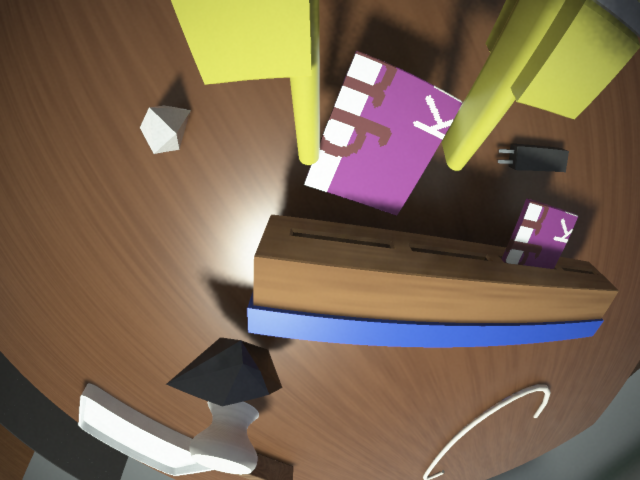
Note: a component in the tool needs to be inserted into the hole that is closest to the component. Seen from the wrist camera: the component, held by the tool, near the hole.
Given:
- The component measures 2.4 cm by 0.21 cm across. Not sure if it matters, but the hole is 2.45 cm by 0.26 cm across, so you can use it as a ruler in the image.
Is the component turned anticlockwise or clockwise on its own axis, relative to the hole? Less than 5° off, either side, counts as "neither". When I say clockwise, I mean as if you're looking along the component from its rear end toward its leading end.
neither
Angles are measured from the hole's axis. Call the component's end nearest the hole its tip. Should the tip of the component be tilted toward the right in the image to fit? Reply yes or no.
yes
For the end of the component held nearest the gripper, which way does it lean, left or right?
right
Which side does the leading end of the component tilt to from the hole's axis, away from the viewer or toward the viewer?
Away
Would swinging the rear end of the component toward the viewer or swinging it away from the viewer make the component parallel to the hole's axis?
Away
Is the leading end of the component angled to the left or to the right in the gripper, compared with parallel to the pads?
Left
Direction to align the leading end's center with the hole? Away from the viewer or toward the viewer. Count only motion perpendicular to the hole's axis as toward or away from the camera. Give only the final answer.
Toward
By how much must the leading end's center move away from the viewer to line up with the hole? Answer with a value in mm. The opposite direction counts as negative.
-4
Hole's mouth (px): (343, 238)
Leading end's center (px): (352, 198)
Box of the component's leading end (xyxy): [304, 180, 396, 216]
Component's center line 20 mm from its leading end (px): (388, 124)
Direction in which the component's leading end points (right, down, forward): [-0.33, 0.70, 0.63]
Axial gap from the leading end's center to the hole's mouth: 9 mm
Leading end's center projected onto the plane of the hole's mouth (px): (345, 231)
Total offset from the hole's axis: 4 mm
